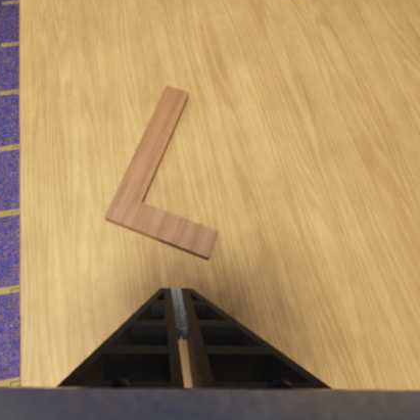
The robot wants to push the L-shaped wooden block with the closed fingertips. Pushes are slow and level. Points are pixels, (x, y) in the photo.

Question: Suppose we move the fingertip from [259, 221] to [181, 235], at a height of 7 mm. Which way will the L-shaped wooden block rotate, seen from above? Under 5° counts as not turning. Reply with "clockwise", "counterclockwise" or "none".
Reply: clockwise
